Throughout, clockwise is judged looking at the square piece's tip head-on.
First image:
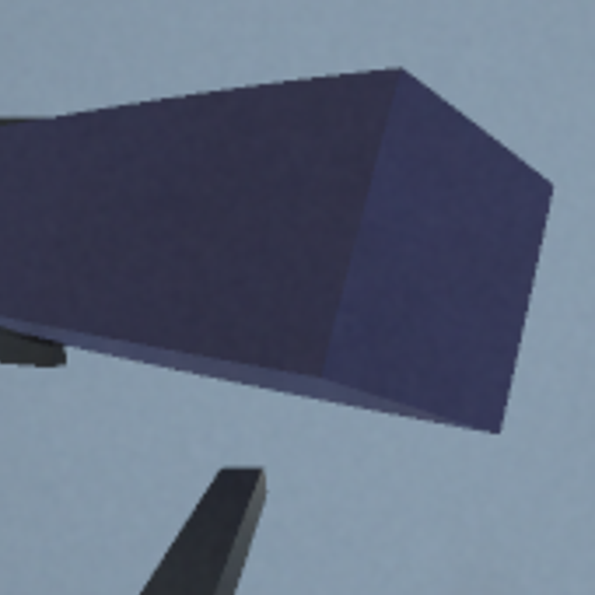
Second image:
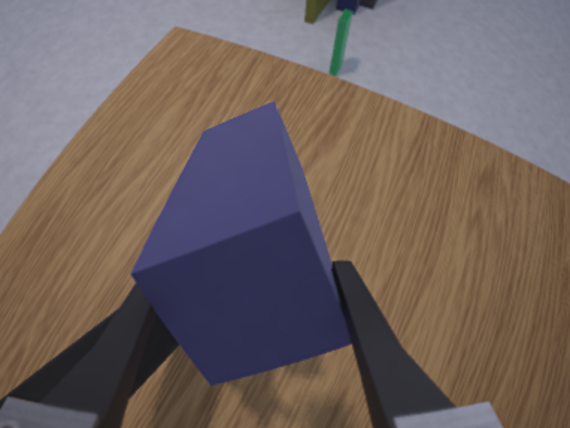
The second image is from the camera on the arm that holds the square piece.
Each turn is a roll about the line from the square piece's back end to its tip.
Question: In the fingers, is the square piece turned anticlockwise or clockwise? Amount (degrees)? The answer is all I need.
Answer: 23.2° clockwise
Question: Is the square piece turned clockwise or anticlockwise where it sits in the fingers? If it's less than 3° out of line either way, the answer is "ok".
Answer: clockwise
